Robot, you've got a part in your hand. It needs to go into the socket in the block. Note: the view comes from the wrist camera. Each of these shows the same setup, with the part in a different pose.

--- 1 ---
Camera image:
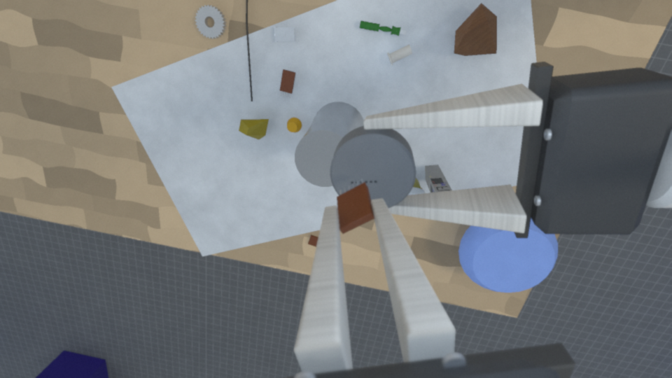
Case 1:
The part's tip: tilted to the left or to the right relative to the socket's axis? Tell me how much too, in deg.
9° left
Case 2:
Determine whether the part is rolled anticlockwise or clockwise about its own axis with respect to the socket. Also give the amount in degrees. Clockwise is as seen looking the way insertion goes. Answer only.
24° anticlockwise
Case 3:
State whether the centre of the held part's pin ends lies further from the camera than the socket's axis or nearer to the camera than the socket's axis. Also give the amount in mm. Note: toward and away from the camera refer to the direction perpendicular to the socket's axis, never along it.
0 mm
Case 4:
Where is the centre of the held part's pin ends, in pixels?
(351, 184)
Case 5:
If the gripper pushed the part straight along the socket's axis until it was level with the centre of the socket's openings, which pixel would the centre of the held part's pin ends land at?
(352, 180)
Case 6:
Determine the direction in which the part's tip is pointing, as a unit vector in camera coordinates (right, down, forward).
[-0.04, -0.52, 0.85]

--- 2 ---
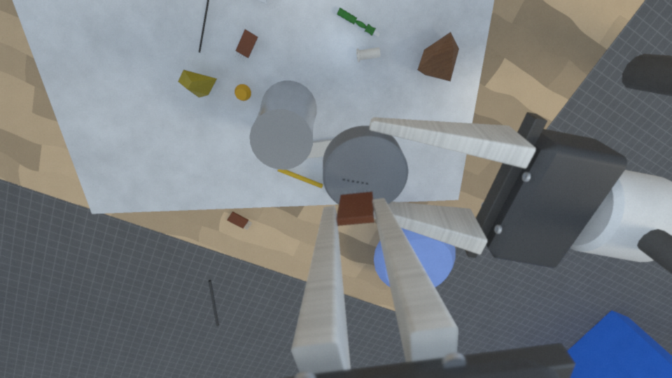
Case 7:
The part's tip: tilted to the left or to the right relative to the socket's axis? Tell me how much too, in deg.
5° right
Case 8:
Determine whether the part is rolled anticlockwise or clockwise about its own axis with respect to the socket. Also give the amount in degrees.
21° anticlockwise
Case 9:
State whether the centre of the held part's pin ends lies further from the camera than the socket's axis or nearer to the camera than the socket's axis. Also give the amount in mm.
3 mm further
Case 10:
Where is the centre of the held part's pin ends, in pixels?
(357, 190)
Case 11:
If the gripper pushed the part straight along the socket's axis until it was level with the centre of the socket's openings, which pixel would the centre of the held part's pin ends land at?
(356, 187)
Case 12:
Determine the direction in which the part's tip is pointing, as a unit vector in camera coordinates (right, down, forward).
[0.09, -0.39, 0.92]

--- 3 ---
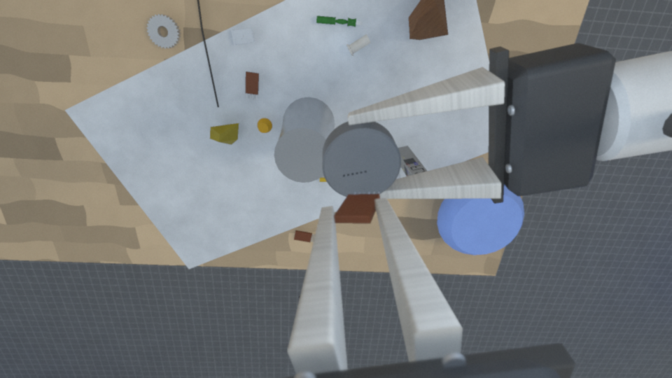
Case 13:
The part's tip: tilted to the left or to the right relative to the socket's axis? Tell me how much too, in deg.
16° right
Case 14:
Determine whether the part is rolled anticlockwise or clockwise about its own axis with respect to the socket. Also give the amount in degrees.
2° clockwise
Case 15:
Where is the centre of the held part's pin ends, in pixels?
(366, 192)
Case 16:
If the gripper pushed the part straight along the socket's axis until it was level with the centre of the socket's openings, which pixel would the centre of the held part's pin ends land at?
(362, 173)
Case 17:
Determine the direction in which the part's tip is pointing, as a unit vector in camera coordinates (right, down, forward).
[0.28, -0.35, 0.89]

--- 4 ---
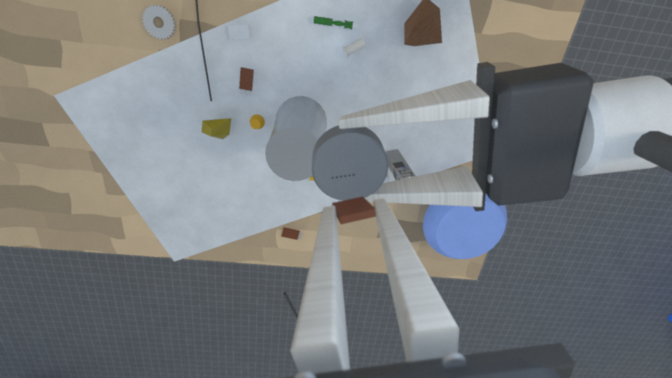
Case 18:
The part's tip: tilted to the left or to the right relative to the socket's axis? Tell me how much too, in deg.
8° left
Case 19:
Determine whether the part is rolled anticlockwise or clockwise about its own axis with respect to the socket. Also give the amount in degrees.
1° anticlockwise
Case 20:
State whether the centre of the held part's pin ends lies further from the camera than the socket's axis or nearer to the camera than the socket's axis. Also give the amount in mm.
0 mm
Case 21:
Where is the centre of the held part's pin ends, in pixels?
(345, 199)
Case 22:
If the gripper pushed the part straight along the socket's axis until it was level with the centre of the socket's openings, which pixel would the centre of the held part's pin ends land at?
(343, 176)
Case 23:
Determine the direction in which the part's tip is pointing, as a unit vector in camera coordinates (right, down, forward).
[-0.14, -0.18, 0.97]

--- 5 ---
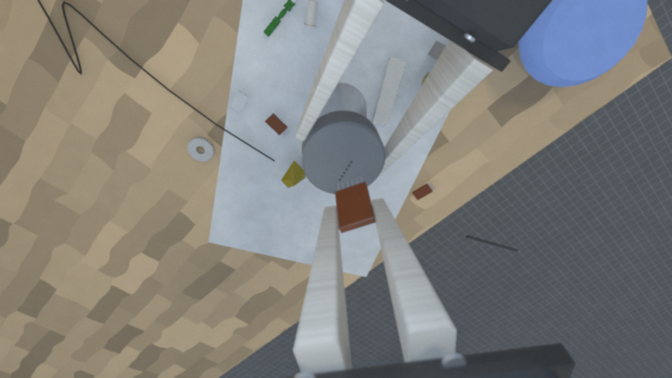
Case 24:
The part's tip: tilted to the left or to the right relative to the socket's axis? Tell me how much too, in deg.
2° right
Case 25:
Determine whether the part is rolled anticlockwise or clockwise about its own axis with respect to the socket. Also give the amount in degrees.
40° clockwise
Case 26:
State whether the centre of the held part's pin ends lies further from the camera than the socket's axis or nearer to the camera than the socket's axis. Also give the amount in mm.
1 mm nearer
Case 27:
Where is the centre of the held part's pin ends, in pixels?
(349, 181)
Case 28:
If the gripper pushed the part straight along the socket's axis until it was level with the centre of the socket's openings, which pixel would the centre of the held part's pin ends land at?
(347, 168)
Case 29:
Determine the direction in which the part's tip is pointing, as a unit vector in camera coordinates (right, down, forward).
[-0.07, -0.61, 0.79]

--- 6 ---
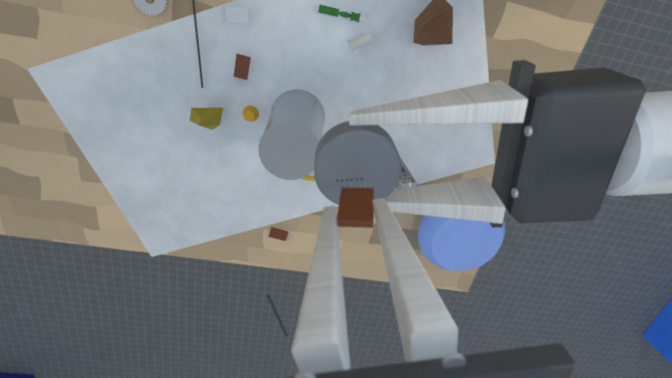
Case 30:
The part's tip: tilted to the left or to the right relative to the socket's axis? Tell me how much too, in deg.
8° right
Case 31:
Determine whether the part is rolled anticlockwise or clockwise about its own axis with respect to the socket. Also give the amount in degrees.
1° clockwise
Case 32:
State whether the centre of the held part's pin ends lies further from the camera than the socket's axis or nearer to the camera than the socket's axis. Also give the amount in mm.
2 mm further
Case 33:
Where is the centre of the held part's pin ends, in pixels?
(358, 182)
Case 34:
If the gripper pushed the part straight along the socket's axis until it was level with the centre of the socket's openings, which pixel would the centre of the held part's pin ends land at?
(358, 181)
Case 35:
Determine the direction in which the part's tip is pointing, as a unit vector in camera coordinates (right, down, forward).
[0.10, -0.56, 0.82]

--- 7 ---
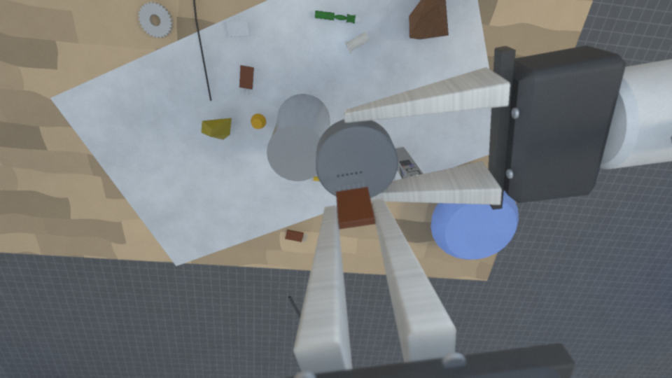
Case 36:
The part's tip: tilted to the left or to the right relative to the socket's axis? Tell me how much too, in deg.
0°
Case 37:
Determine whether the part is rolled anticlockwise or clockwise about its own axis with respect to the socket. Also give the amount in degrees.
0°
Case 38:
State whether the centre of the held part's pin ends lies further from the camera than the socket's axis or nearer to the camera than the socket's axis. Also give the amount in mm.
0 mm
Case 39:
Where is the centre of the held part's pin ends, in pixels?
(351, 184)
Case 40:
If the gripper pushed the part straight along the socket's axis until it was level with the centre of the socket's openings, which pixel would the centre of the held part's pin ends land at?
(349, 174)
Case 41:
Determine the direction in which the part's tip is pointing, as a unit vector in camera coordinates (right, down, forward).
[-0.04, -0.52, 0.85]

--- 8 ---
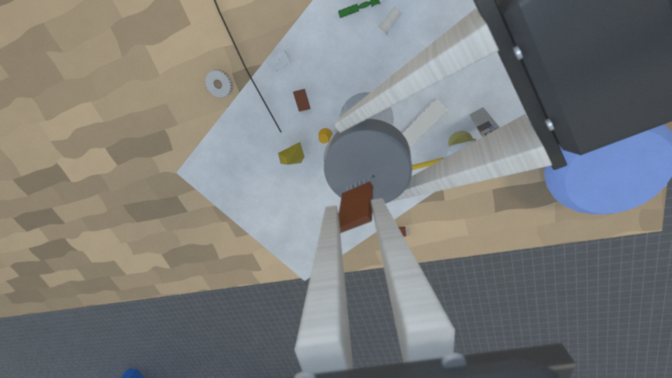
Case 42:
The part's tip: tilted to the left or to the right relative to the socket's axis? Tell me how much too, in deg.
1° left
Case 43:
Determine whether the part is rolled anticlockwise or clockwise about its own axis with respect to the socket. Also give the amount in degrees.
3° clockwise
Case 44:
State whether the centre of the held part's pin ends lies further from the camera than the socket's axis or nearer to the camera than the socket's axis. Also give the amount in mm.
1 mm nearer
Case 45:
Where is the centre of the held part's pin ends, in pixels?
(358, 181)
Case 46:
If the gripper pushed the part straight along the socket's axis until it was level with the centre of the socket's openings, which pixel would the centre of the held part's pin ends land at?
(358, 179)
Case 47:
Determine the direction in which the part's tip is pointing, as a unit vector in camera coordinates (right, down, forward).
[0.11, -0.59, 0.80]
